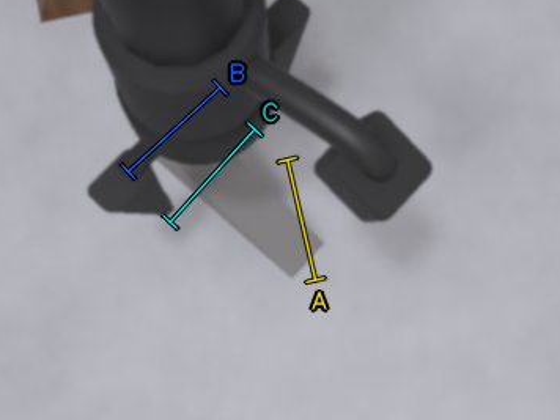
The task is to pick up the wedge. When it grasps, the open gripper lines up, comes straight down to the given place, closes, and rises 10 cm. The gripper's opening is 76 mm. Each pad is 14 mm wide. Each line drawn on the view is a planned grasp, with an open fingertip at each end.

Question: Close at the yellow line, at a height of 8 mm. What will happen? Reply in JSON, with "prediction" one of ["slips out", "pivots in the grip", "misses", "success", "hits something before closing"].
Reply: {"prediction": "slips out"}
